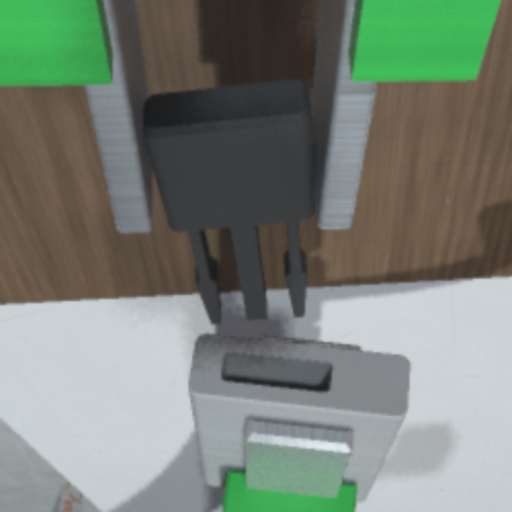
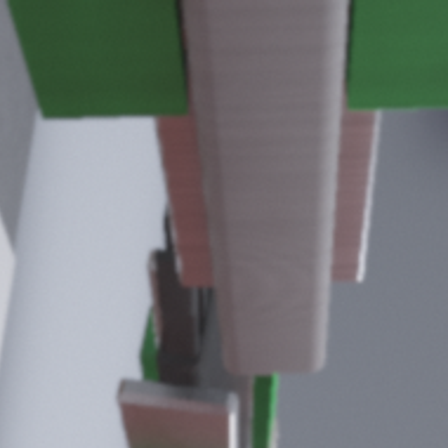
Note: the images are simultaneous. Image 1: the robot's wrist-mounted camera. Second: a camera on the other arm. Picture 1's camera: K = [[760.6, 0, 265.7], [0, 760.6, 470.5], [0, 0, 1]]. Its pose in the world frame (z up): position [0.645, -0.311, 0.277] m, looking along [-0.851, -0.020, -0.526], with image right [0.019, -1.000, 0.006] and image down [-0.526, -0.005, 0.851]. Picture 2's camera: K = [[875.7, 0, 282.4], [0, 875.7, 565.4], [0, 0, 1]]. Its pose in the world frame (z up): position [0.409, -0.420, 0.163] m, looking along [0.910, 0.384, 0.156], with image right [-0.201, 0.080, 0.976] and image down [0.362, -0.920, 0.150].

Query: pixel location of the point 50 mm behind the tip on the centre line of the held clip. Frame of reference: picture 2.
(191, 362)
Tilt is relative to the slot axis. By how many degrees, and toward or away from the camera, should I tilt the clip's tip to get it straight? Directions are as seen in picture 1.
5 degrees, away from the camera.
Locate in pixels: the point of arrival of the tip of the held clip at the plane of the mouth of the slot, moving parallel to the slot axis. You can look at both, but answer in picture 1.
(256, 312)
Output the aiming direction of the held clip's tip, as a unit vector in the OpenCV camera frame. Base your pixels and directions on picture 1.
[0.08, 0.42, 0.90]
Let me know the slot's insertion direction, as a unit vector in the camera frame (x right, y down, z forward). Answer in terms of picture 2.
[-0.01, -0.39, -0.92]
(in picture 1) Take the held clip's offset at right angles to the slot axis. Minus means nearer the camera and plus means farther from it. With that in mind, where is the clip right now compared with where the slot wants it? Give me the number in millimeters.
+14.2 mm
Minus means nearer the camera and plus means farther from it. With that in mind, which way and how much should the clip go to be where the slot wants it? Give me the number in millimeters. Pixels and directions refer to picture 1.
-14.2 mm
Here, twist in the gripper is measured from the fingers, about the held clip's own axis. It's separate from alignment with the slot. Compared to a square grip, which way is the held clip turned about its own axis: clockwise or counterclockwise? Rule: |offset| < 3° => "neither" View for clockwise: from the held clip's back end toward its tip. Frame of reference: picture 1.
neither
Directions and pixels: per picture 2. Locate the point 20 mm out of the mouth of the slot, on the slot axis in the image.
(270, 310)
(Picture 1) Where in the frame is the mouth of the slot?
(276, 371)
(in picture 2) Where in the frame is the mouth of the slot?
(268, 229)
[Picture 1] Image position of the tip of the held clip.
(257, 308)
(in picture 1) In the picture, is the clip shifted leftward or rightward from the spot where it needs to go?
It's shifted leftward.
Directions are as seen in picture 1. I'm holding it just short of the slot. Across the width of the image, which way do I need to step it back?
To the right.
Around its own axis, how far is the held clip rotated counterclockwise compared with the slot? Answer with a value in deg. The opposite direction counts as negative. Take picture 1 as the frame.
9
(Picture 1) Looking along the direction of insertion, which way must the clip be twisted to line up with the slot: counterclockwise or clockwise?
clockwise
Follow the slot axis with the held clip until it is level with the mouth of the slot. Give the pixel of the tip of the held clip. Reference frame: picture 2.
(183, 203)
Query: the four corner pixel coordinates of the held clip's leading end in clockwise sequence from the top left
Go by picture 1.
(210, 300), (302, 292), (304, 317), (210, 325)
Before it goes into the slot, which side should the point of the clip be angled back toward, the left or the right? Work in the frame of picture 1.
It should be angled back toward the left.
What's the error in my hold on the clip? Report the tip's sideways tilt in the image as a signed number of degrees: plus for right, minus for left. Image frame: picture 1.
6°
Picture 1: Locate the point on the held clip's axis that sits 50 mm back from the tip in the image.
(226, 114)
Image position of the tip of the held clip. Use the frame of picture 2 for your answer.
(184, 210)
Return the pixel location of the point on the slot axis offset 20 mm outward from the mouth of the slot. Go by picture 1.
(280, 322)
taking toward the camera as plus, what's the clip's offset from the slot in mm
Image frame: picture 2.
-6.7 mm
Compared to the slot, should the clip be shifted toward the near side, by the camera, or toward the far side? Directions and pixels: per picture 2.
Toward the near side, 6.7 mm.
